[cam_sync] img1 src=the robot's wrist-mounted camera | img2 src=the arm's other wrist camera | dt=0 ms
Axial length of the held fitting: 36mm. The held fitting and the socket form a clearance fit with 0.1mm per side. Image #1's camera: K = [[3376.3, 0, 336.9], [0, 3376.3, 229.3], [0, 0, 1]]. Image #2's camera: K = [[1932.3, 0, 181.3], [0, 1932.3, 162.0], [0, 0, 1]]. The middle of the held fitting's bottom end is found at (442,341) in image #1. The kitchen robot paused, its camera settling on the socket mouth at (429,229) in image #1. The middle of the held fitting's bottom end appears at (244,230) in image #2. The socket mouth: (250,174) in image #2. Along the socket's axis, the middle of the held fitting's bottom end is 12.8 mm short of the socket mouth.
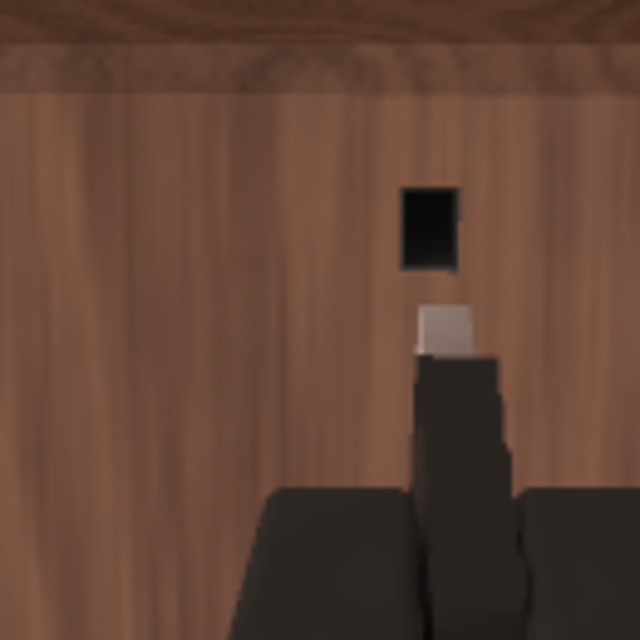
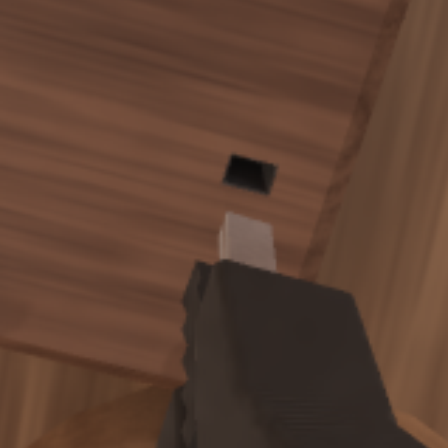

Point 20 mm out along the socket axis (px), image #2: (268,265)
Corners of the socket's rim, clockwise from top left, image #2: (232,155), (276,167), (267,193), (224,182)
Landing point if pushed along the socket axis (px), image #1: (435,255)
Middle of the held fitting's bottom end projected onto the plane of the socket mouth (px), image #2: (234,174)
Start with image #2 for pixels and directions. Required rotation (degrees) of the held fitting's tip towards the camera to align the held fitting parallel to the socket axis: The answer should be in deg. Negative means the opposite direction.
0.7
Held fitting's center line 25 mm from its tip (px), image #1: (461,579)
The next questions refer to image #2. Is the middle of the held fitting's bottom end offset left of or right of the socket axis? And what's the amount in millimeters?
Left, 1.3 mm
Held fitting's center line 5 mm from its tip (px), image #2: (246,253)
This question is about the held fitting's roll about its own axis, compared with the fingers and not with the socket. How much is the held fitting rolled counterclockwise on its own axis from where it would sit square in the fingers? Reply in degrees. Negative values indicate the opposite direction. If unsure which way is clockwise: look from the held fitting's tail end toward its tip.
-2.1
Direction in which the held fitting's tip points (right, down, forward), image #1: [0.00, -0.33, 0.95]
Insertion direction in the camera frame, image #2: [-0.04, -0.33, 0.94]
